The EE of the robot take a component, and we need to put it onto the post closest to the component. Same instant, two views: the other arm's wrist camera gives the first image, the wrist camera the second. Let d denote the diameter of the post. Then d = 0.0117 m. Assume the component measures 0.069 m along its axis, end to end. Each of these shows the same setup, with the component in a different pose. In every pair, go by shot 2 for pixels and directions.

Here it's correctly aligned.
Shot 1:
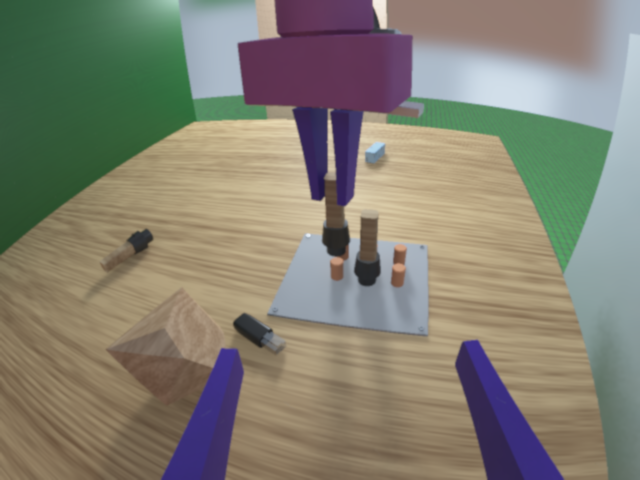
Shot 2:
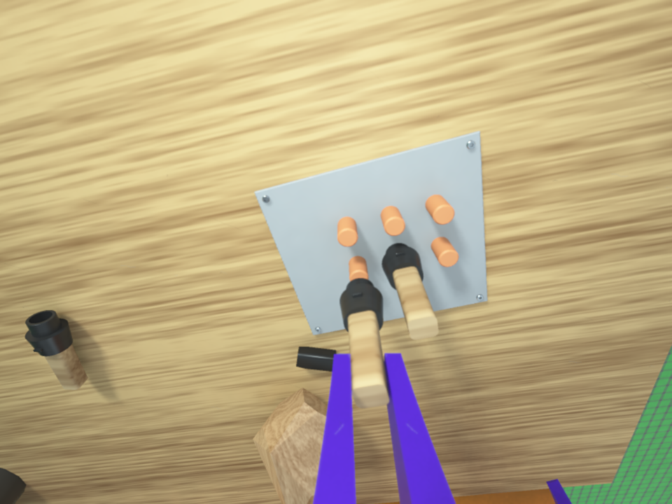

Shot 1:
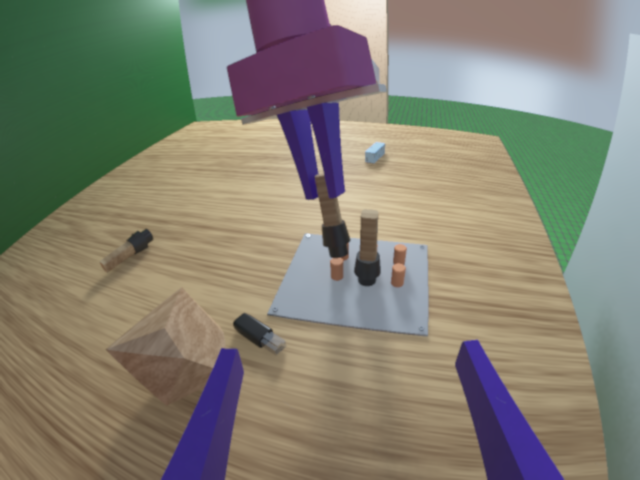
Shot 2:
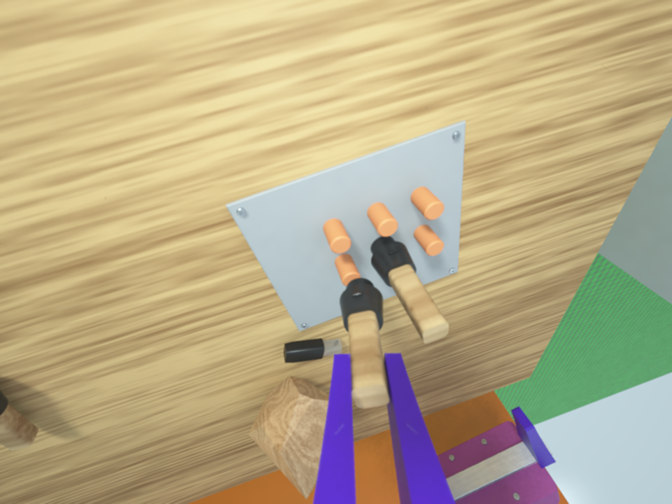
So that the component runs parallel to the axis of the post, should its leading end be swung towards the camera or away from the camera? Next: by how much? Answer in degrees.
Towards, 16°
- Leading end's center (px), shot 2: x=360, y=289
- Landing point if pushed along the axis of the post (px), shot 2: x=355, y=279
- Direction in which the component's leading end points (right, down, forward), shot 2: [0.01, -0.48, 0.88]

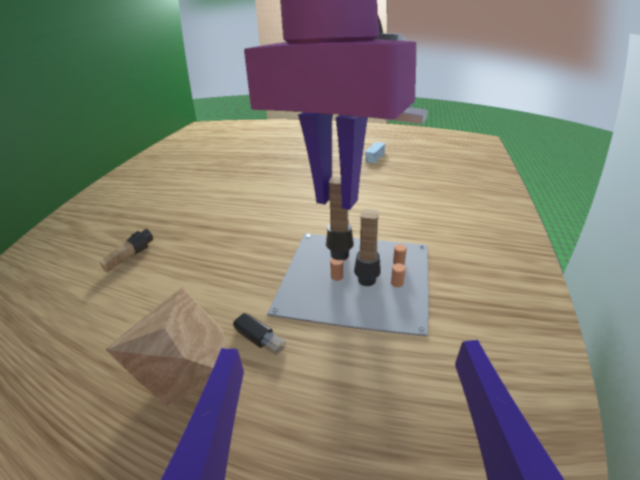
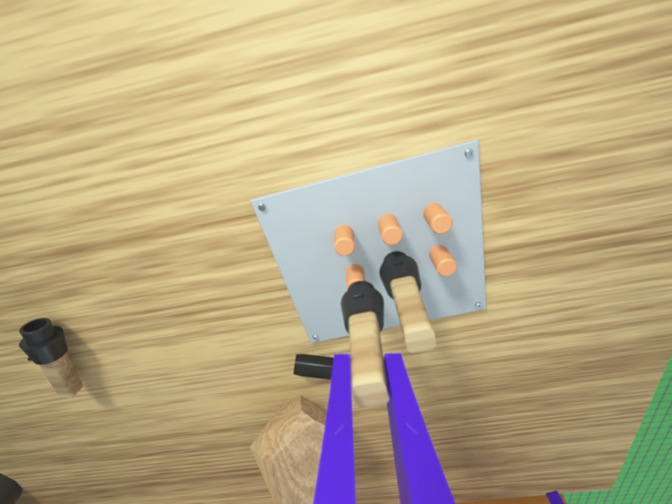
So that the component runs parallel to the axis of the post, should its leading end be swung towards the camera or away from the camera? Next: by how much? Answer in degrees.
Towards, 2°
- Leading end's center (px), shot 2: x=361, y=292
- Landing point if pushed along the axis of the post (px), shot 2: x=360, y=286
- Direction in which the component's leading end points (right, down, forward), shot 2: [0.02, -0.44, 0.90]

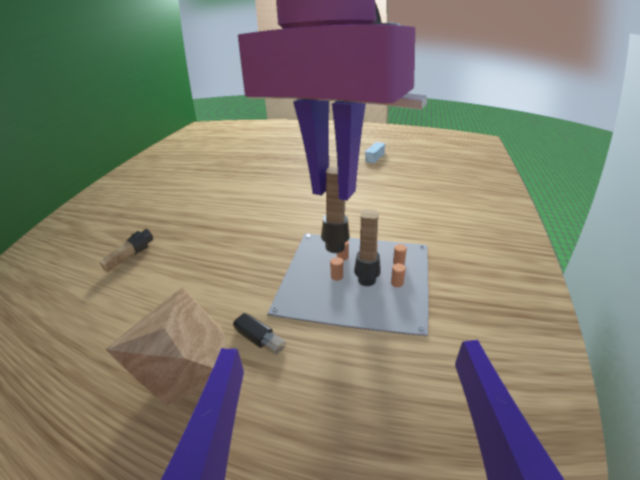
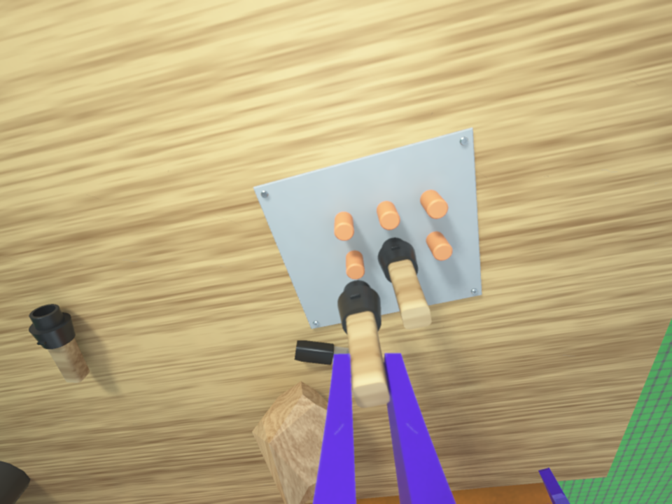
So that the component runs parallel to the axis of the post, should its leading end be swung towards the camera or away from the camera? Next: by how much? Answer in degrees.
Towards, 2°
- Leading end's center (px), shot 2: x=357, y=291
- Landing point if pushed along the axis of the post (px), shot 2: x=356, y=276
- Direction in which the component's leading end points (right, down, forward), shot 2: [-0.02, -0.45, 0.89]
